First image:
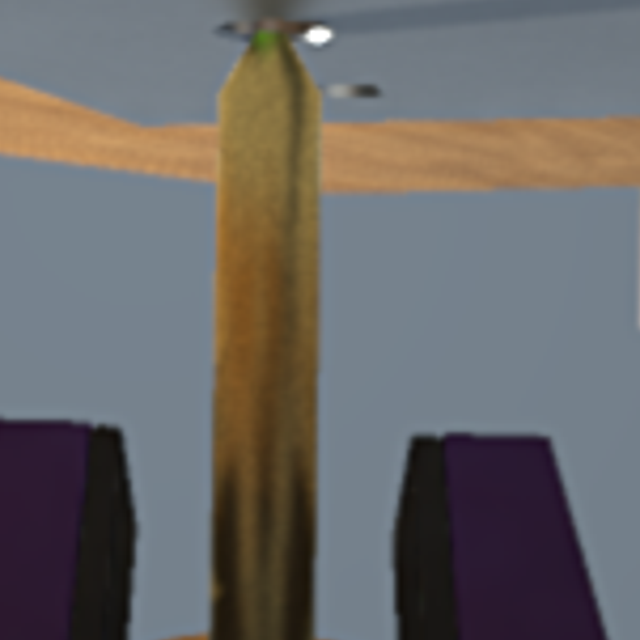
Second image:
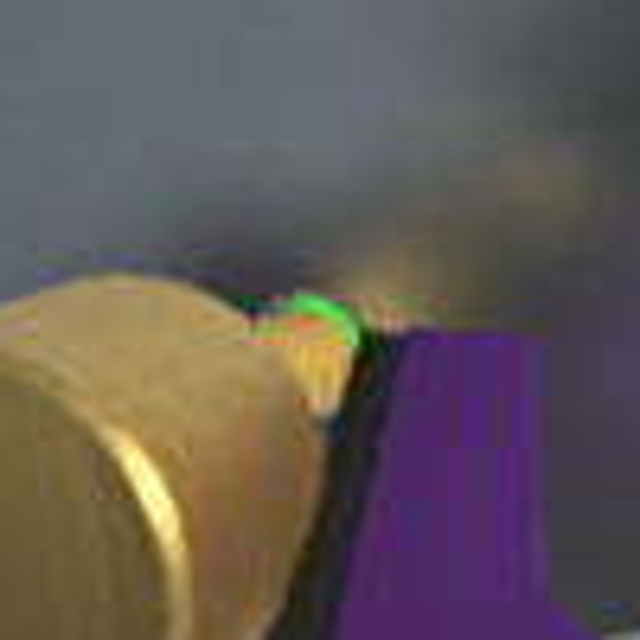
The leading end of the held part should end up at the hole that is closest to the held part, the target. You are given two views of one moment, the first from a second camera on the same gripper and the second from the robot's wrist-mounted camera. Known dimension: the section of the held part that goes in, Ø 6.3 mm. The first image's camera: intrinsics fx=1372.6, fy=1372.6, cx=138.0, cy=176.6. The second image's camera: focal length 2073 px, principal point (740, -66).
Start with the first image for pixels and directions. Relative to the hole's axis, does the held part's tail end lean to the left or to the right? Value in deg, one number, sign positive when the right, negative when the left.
0
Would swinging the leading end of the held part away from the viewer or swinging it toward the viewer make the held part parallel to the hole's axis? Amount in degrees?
0 deg
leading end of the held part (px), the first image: (270, 34)
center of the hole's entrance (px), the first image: (274, 32)
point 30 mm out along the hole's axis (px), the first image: (266, 532)
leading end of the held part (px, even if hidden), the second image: (308, 357)
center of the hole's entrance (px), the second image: (305, 356)
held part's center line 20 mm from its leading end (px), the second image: (226, 411)
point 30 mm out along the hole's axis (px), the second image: (168, 446)
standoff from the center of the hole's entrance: 0 mm
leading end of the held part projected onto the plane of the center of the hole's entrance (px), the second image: (309, 356)
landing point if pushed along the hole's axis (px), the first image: (270, 31)
